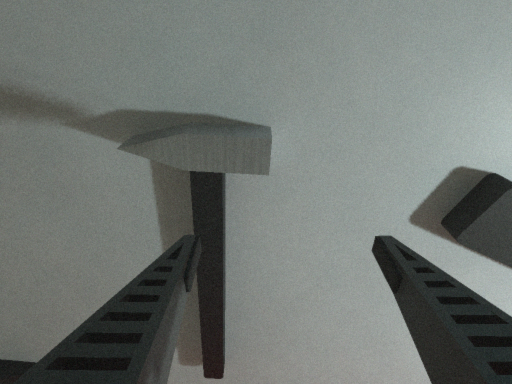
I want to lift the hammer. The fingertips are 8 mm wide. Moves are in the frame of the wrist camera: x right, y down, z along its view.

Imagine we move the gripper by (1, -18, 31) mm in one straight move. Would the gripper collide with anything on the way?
No.

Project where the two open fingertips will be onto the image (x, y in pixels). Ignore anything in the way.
(214, 195) and (347, 195)

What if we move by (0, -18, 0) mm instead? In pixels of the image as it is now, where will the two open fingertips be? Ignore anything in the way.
(200, 195) and (373, 195)

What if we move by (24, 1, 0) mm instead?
(263, 244) and (435, 245)

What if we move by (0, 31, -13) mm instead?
(193, 342) and (389, 344)

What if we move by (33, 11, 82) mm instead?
(273, 236) and (371, 237)
